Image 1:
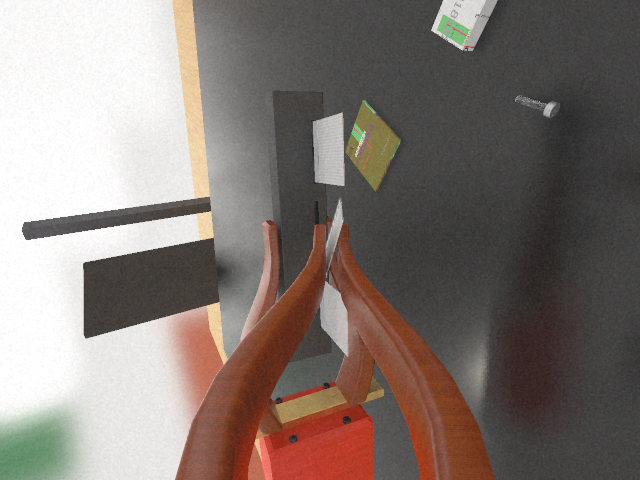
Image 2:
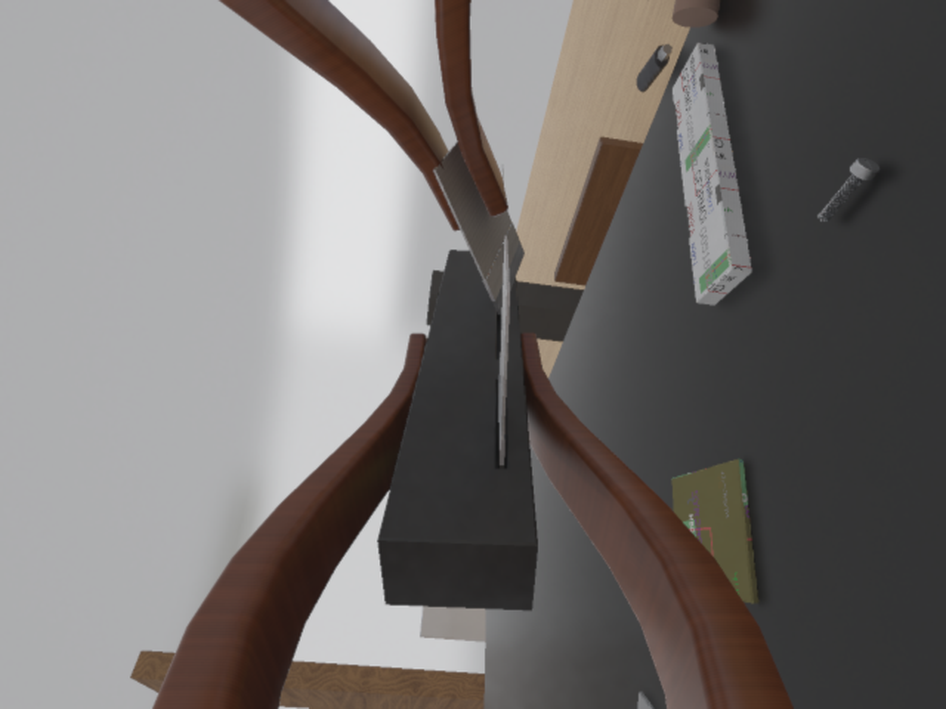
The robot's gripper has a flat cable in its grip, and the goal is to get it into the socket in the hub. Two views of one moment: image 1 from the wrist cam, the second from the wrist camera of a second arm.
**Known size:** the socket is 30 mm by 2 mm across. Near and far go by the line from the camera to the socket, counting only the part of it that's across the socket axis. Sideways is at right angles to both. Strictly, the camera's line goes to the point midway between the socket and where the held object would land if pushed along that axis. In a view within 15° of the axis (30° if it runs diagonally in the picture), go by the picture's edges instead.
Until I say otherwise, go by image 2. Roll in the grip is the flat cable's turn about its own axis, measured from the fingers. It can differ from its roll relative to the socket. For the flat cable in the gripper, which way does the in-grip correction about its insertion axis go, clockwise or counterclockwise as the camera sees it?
counterclockwise
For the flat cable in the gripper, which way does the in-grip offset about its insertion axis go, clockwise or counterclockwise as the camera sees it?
clockwise
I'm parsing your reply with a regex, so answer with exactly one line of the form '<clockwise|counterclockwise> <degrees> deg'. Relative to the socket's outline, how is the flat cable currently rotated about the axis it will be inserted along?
clockwise 16 deg
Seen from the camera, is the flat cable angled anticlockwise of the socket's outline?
No
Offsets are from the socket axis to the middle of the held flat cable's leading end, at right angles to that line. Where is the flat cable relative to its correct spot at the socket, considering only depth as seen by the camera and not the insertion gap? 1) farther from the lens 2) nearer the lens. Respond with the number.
1
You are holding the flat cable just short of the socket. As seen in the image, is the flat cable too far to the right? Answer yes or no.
Yes
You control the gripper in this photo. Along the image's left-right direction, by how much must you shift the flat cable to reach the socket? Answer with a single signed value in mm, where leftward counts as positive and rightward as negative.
+2.7 mm
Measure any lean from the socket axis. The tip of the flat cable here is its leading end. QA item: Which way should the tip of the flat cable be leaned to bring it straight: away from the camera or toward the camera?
The tip should be leaned 8° toward the camera.
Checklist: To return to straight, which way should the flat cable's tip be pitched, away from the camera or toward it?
The tip should be pitched 8° toward the camera.
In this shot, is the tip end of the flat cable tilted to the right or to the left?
It's tilted to the right.
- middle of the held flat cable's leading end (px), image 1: (332, 225)
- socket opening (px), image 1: (317, 230)
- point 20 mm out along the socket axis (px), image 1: (332, 238)
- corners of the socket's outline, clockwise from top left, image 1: (314, 201), (318, 201), (320, 258), (317, 258)
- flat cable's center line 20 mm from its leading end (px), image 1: (332, 239)
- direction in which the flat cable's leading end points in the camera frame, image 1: [0.03, -0.34, 0.94]
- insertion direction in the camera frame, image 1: [-0.36, -0.20, 0.91]
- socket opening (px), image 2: (500, 330)
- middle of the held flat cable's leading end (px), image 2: (512, 281)
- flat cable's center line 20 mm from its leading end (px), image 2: (484, 214)
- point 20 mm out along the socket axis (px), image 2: (502, 259)
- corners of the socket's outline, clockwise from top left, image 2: (496, 307), (503, 307), (504, 358), (496, 358)
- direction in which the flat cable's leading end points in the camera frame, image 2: [0.39, 0.75, 0.54]
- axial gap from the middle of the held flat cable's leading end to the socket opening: 12.4 mm
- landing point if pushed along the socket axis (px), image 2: (510, 323)
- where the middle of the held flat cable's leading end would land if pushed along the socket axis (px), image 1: (322, 221)
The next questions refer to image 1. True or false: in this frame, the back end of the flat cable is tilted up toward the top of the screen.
False
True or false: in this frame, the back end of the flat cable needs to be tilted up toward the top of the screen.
True
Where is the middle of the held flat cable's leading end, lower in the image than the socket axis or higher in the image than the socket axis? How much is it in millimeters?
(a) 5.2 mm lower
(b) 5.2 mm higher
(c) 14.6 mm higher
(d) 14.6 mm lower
b
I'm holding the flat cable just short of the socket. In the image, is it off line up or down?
up
